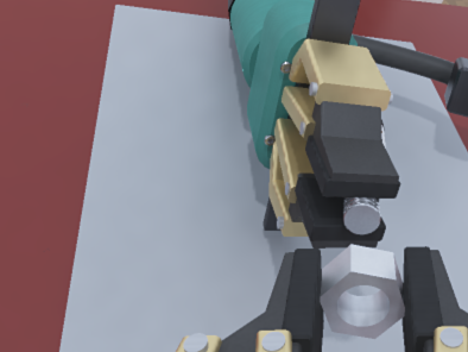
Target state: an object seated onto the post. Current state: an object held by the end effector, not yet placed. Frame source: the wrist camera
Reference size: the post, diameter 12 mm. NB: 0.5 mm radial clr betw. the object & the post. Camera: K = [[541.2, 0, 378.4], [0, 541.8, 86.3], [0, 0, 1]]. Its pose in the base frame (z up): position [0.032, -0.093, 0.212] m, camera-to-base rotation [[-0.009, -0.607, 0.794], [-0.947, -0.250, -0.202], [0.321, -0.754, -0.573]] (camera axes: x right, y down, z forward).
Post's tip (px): [362, 219]
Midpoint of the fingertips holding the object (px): [362, 285]
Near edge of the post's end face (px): [361, 204]
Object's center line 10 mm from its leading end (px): [363, 305]
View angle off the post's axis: 36°
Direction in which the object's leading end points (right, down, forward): [-0.04, -0.38, 0.93]
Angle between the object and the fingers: 2°
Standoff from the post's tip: 27 mm
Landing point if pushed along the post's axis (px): [361, 214]
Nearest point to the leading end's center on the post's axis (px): [363, 282]
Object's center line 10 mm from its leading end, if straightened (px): [363, 305]
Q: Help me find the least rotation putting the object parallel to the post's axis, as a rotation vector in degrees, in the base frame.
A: [0, 0, 0]
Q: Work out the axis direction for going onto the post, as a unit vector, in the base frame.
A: [0.96, -0.05, -0.26]
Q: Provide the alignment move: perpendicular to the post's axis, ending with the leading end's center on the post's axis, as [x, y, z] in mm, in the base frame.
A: [-0.5, -0.7, -1.8]
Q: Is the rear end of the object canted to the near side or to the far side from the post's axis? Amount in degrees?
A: 0°
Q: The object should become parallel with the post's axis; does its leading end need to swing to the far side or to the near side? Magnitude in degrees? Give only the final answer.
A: 0°
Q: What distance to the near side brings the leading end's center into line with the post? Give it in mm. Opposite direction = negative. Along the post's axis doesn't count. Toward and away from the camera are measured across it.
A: -2
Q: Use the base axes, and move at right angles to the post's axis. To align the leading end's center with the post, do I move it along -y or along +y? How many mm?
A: 1 mm -y
